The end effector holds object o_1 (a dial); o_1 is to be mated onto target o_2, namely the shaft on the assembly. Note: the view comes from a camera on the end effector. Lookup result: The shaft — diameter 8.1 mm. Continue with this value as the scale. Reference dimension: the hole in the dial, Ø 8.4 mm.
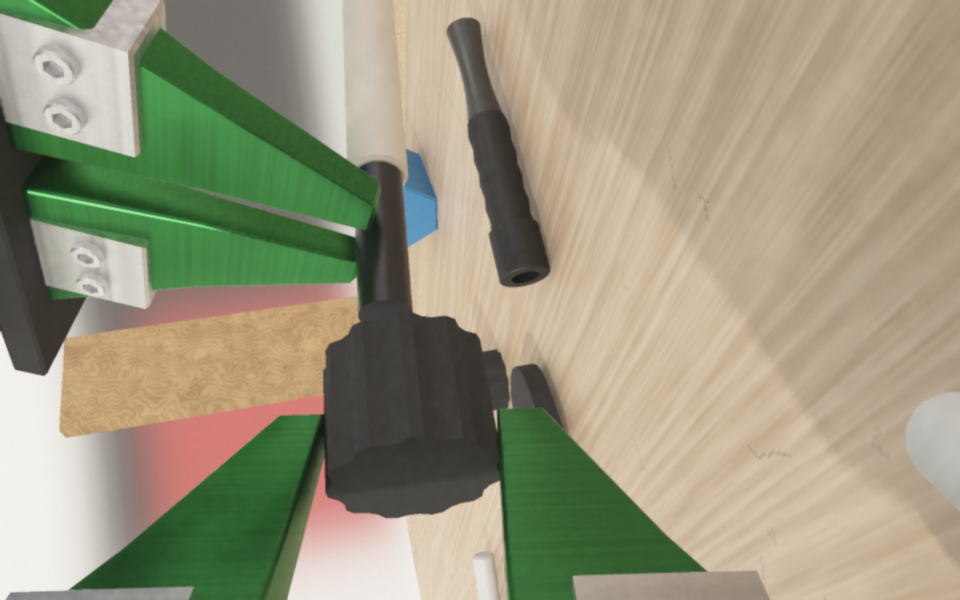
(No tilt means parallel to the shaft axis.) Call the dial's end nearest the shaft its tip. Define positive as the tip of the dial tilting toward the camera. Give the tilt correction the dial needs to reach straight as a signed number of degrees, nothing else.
7
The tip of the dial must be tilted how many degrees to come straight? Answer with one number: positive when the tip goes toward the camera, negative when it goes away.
+7°
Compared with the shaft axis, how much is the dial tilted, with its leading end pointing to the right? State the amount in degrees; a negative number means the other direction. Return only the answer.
-1
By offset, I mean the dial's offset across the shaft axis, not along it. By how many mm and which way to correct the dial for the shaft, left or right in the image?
2.2 mm left
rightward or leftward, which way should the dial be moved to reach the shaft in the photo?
leftward
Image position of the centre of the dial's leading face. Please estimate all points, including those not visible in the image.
(403, 361)
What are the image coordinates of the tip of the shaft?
(385, 314)
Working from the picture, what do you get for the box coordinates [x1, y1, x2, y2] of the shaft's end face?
[358, 300, 413, 328]
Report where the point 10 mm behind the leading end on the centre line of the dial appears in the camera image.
(410, 423)
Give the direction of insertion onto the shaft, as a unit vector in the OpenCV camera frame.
[-0.12, -0.84, 0.53]
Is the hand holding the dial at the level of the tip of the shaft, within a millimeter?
no
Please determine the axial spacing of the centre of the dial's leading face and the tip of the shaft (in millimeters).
8.1
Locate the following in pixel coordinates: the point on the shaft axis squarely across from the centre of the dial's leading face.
(388, 363)
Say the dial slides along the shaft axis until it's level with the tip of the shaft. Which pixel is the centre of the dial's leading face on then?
(400, 312)
